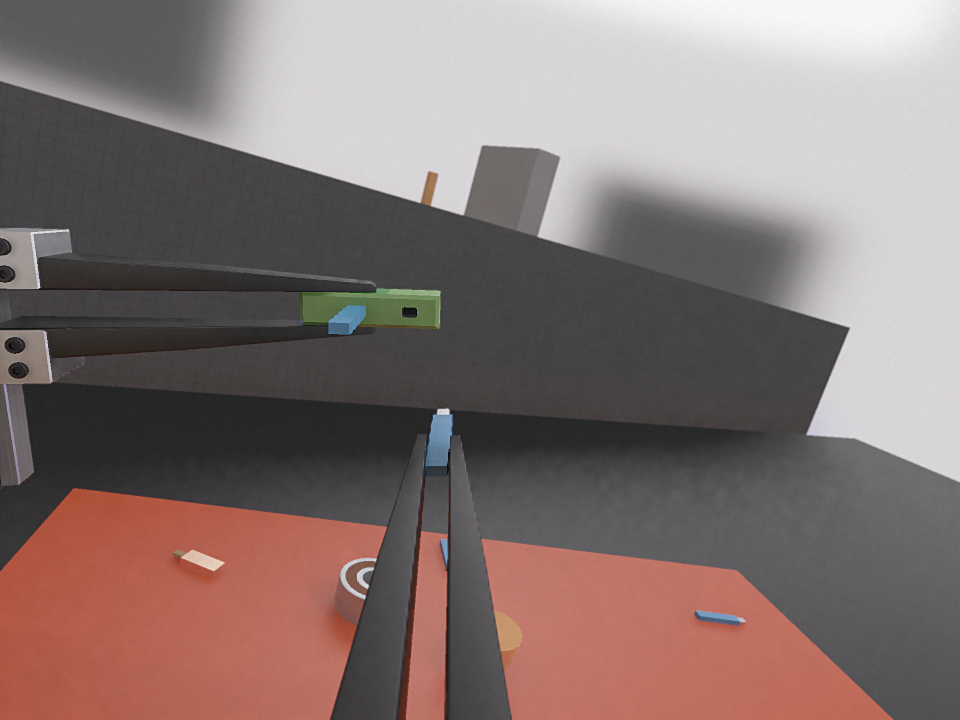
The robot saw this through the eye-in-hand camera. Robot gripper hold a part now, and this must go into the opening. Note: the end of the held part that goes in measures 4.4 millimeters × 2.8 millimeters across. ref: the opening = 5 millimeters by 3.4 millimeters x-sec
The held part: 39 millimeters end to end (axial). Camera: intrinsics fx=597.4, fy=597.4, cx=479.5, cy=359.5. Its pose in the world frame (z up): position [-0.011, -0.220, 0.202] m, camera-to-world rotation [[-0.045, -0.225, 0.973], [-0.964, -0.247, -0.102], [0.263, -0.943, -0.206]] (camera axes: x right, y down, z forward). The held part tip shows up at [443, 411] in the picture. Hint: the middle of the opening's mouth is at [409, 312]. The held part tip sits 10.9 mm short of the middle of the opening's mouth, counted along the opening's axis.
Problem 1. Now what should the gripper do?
Tilt the part's back end 2° right and 7° up in the image, pivoting on its tip. Twist it 4° clockwise, as seen from its back end. Shift the part 11.7 mm left and 32.9 mm up in the image. Then slide it straight in.
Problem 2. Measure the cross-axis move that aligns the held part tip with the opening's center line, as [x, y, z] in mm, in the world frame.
[-0.4, 20.0, 28.6]
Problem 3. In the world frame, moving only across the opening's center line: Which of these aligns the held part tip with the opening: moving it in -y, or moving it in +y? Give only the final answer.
+y
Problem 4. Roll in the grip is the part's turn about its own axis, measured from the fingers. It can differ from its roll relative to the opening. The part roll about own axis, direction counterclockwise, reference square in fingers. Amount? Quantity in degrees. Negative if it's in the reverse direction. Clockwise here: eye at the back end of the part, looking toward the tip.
4
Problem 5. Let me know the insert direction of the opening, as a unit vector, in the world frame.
[1.00, 0.00, 0.01]
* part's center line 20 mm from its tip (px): [440, 438]
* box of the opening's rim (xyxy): [402, 307, 416, 317]
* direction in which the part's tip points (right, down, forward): [0.00, -0.35, 0.94]
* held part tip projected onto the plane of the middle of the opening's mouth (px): [444, 401]
